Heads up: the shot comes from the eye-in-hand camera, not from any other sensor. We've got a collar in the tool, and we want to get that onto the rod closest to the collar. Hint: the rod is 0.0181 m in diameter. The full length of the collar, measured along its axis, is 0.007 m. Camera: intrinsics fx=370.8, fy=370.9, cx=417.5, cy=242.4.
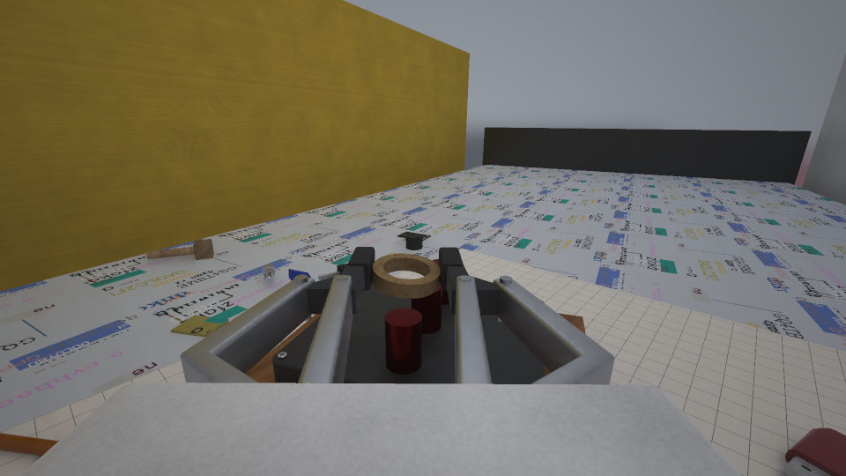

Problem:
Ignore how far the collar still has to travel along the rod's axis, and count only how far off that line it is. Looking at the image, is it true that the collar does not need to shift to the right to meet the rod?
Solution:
Yes
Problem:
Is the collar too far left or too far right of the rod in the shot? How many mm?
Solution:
Right, 1 mm
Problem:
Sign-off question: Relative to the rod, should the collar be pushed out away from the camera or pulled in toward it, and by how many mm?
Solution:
Out away from the camera, 3 mm
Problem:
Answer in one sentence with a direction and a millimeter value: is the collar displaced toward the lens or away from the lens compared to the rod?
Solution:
It is displaced 3 mm toward the lens.
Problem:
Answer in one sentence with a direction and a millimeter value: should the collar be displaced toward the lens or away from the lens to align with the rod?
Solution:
It should be displaced 3 mm away from the lens.
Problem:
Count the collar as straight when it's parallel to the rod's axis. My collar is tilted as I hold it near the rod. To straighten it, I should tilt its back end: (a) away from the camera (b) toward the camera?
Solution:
a
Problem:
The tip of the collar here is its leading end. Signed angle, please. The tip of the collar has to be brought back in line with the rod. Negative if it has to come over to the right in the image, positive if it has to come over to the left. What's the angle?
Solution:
-5°
